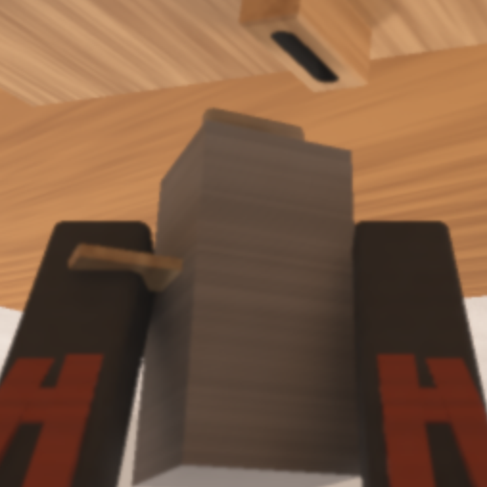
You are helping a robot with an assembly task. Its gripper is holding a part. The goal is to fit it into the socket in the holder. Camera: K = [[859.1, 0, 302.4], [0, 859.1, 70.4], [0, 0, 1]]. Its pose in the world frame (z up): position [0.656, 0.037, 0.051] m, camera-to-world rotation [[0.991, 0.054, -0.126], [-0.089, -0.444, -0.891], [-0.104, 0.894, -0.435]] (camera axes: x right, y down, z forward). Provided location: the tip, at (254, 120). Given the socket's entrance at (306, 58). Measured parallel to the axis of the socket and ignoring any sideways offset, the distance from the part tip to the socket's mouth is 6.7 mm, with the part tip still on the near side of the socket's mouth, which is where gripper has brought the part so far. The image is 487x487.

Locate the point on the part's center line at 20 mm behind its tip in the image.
(248, 307)
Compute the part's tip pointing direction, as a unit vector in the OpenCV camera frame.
[0.00, -0.85, 0.53]
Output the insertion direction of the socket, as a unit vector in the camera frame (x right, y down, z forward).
[0.10, -0.89, 0.44]
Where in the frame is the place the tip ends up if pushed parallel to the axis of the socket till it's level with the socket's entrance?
(262, 64)
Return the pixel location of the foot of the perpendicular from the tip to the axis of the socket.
(299, 115)
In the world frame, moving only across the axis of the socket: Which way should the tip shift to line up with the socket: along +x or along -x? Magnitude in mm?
5.0 mm +x
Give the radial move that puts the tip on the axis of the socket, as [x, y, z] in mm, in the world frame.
[5.0, 2.1, 0.0]
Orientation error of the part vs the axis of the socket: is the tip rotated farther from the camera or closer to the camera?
Farther
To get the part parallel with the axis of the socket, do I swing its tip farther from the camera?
No
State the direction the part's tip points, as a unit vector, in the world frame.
[-0.11, -0.10, -0.99]
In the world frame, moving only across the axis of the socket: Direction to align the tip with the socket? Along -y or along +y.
+y
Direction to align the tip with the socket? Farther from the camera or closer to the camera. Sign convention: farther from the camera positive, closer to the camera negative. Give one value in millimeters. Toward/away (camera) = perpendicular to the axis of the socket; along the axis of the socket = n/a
-2.9
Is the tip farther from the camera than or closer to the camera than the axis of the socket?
Farther
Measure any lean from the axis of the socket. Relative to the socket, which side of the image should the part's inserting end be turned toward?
Right
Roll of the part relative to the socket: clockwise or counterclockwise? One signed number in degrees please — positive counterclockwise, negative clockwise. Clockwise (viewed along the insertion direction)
38
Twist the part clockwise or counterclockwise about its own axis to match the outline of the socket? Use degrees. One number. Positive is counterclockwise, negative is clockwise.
-38
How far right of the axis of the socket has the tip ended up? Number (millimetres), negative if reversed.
-4.6
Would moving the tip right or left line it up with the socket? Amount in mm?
4.6 mm right
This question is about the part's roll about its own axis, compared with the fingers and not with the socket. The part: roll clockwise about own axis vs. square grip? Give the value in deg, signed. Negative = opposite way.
24
